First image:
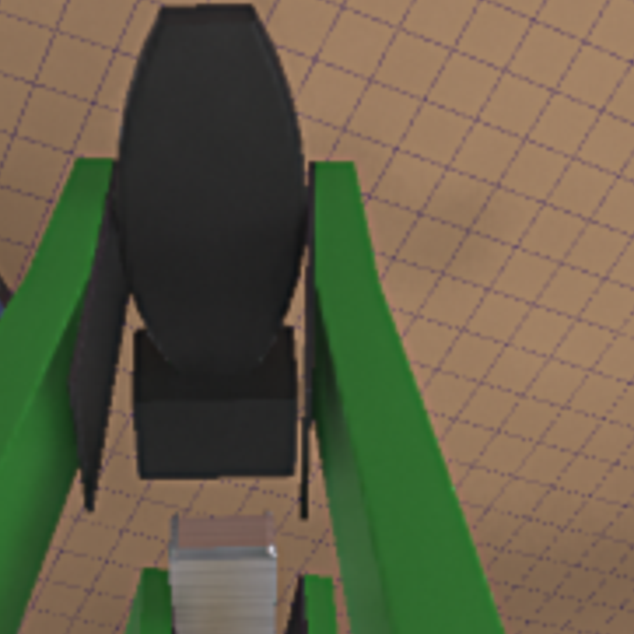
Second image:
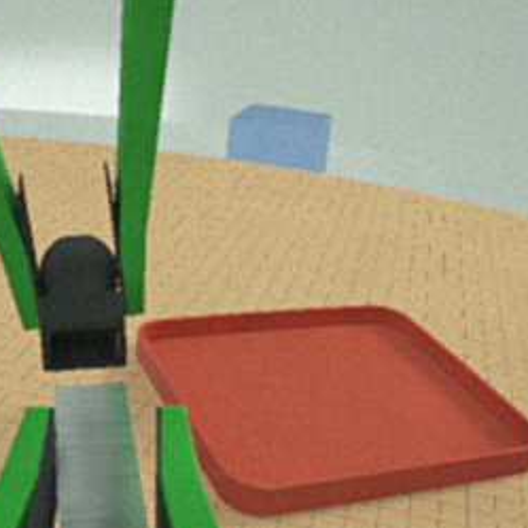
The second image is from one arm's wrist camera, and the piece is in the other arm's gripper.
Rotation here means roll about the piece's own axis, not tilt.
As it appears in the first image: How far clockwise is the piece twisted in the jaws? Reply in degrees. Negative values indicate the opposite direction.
-5

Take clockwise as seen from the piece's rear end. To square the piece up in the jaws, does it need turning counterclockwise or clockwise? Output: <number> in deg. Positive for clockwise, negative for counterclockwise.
+5
